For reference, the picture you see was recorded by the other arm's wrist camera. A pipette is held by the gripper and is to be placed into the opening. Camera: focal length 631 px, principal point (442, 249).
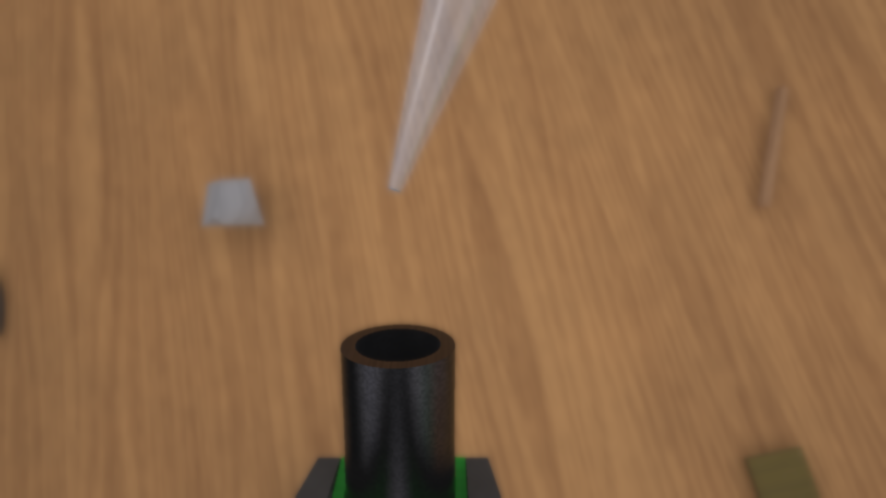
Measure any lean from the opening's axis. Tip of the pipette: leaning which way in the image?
Left

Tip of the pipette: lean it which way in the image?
Right

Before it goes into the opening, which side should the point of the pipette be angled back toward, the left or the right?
It should be angled back toward the right.
